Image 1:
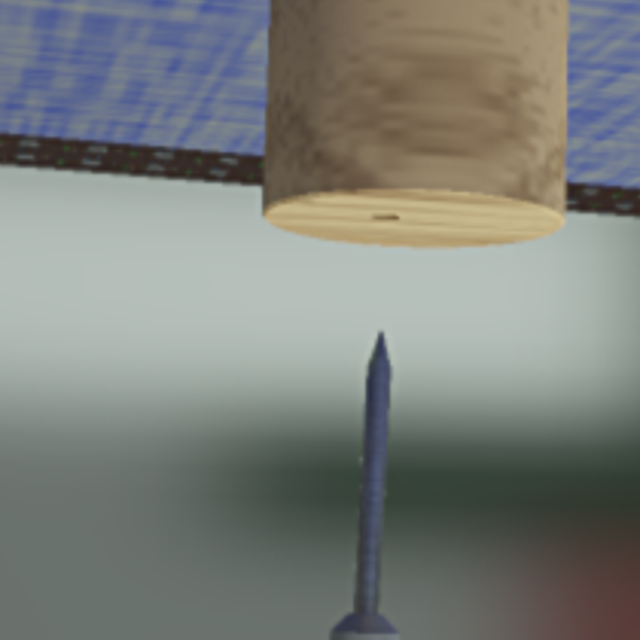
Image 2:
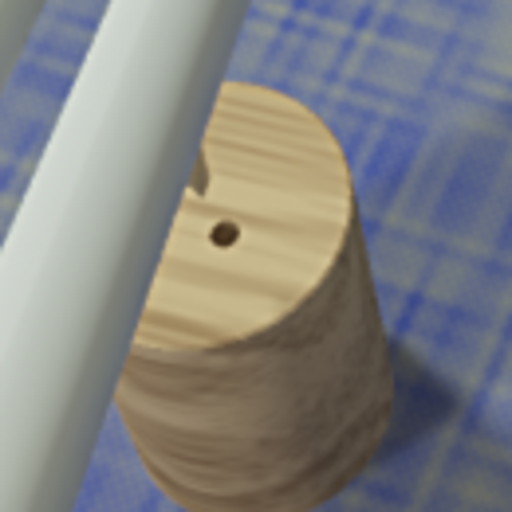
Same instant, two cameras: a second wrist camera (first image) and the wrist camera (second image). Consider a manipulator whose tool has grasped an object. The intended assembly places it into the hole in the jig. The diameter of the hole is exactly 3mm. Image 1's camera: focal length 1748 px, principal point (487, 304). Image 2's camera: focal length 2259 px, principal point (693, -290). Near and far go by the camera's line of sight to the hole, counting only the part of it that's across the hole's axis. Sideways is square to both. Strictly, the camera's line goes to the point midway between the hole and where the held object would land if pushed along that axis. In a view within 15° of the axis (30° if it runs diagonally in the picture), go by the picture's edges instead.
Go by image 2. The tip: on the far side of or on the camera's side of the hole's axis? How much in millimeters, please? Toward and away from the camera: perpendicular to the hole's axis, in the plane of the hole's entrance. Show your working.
Image 2: tip at (202, 196), hole at (224, 234)
Image 1: tip at (381, 331), hole at (384, 217)
Let g be the gap along the axis, d the offset away from image 2's camera, and s the offset to the right in image 2
s ≈ -0.9 mm
In image 2 it looks 4.1 mm out along the axis: 0.49 g + 0.87 d = 4.1
In image 1 it looks 11.2 mm out along the axis: 0.98 g + 0.16 d + 0.09 s = 11.2
Solving: g = 11.8 mm, d = -1.9 mm
Final answer: Camera's side, 1.9 mm

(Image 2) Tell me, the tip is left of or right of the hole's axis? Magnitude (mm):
Left, 0.9 mm
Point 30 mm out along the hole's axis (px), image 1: (376, 520)
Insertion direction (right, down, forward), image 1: [0.02, -0.99, 0.14]
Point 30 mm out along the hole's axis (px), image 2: (176, 80)
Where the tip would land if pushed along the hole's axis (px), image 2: (220, 252)
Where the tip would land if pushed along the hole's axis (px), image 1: (384, 213)

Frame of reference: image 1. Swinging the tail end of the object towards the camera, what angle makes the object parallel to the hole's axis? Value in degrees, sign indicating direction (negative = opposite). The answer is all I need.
0
